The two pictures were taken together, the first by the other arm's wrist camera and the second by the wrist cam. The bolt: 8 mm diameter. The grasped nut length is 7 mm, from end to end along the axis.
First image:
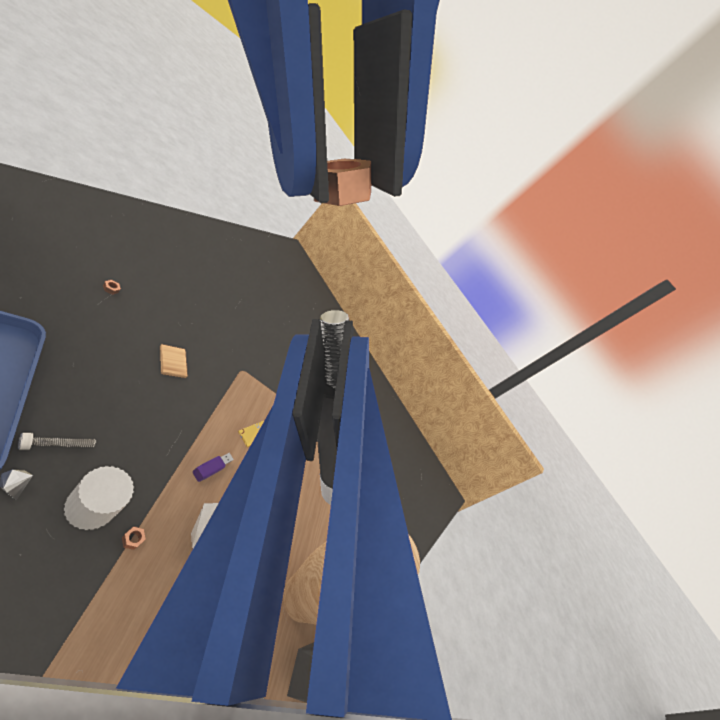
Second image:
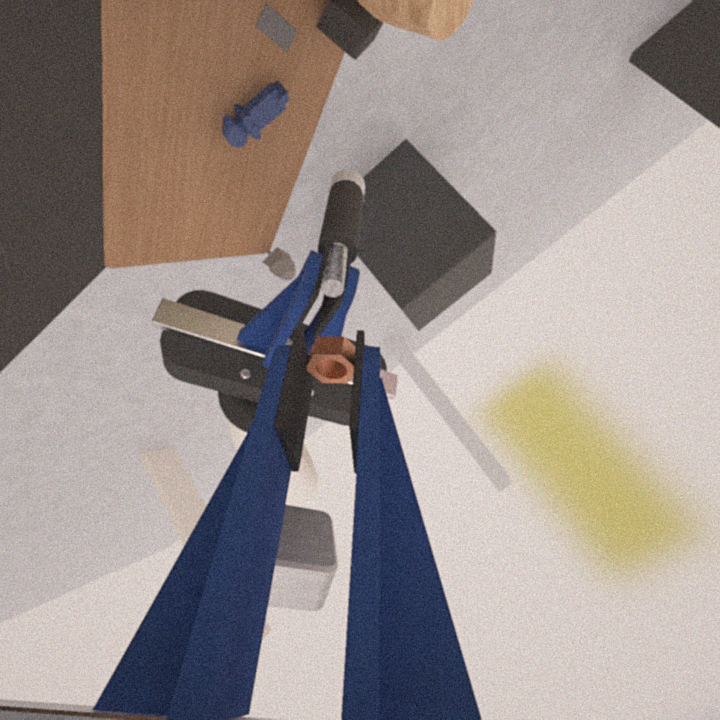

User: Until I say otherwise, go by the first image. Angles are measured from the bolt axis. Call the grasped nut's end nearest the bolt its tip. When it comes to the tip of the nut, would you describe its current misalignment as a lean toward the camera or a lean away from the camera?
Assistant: Away
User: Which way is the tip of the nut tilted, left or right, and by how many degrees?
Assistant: Right, 2 degrees
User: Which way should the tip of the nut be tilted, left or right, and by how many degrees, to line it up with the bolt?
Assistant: Left, 2 degrees
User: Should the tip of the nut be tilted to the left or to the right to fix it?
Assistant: The tip should be tilted to the left.
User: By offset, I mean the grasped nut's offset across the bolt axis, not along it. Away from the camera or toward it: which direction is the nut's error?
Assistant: Away from the camera.
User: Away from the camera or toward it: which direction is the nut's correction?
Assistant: Toward the camera.
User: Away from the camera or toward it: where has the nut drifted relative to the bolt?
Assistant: Away from it
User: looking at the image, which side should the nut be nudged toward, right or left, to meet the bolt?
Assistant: left
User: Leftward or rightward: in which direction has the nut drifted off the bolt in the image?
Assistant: Rightward
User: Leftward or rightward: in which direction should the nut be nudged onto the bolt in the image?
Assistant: Leftward
